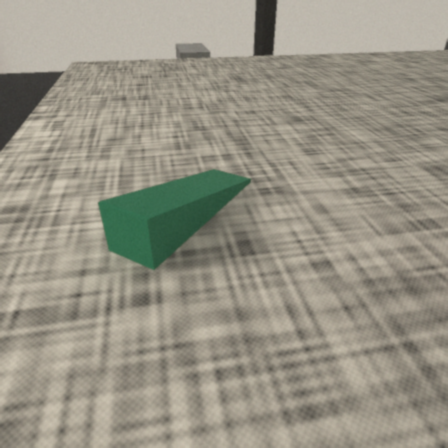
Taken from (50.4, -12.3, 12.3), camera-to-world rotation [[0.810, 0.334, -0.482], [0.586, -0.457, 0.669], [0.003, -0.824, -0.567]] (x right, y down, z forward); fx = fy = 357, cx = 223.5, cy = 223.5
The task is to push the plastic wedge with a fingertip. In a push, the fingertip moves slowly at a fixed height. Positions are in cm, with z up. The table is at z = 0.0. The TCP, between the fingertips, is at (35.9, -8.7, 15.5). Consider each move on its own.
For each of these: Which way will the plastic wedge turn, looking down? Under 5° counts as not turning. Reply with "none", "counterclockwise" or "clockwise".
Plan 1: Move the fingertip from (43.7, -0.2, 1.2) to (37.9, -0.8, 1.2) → clockwise
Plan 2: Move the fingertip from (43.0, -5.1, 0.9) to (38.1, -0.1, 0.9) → clockwise
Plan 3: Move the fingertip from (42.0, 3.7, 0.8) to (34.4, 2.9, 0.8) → counterclockwise
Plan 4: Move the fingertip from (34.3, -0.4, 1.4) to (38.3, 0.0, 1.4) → counterclockwise
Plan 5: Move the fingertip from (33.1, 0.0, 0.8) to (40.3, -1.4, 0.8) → counterclockwise
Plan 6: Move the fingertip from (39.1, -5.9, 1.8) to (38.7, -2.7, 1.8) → none
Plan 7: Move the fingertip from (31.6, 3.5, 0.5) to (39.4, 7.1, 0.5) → clockwise
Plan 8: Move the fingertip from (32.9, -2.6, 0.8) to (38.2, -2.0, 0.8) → counterclockwise
